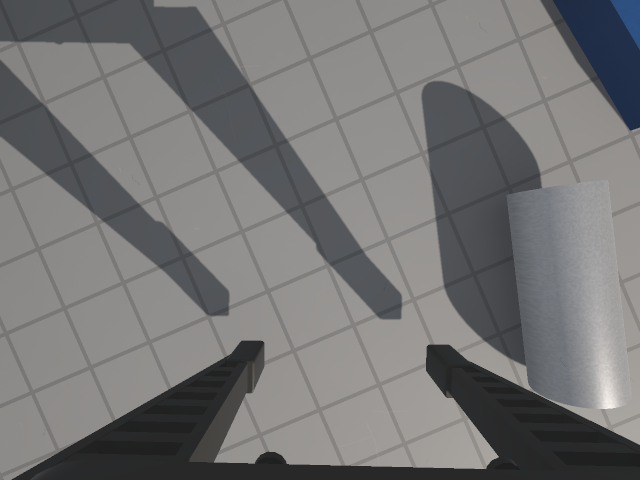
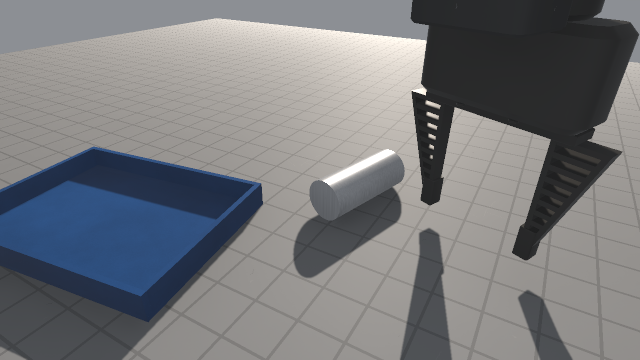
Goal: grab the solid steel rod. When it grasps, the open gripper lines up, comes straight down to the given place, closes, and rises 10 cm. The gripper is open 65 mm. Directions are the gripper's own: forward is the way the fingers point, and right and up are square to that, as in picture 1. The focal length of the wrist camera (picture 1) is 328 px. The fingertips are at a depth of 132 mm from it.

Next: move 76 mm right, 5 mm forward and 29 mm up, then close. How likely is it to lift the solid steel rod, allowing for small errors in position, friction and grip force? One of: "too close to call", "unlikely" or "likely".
likely

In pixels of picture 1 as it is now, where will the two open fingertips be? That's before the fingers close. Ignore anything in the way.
[450, 285] and [607, 288]

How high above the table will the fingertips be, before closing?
8 mm
